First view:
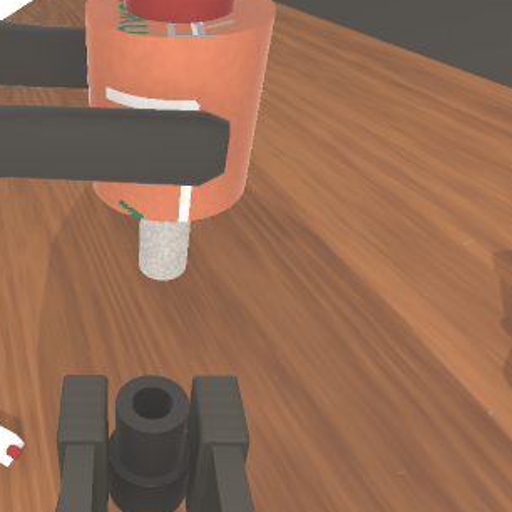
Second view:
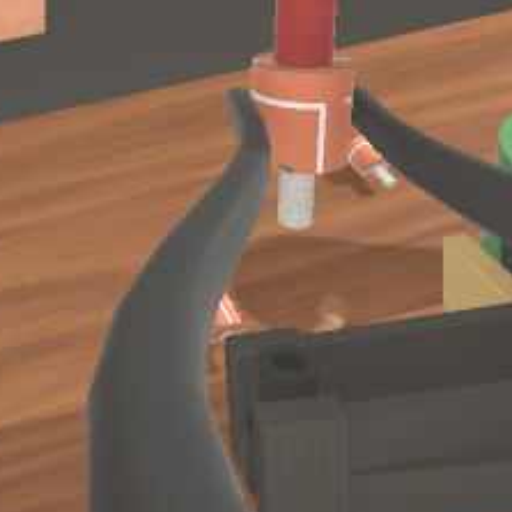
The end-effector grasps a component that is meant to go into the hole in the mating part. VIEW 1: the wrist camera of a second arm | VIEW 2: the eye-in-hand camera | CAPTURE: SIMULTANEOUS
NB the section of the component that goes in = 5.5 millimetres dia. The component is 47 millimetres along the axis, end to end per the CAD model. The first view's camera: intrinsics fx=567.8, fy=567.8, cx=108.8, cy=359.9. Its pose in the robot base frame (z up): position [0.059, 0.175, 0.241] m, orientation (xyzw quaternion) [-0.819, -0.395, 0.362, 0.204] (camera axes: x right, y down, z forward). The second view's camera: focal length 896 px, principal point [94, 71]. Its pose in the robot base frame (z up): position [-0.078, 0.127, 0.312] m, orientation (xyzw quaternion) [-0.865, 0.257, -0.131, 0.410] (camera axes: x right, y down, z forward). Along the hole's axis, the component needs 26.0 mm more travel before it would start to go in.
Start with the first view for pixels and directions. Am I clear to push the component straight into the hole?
Yes. It's lined up and straight, so guide it straight in.
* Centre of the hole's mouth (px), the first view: [152, 402]
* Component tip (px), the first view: [162, 266]
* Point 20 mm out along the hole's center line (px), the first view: [159, 304]
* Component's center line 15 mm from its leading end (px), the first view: [170, 145]
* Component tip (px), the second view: [294, 221]
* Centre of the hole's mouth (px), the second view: [288, 362]
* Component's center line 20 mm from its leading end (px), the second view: [300, 105]
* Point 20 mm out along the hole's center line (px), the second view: [293, 255]
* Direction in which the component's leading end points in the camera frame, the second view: [0.01, 0.97, 0.25]
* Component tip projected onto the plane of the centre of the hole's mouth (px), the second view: [288, 361]
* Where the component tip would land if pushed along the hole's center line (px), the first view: [152, 402]
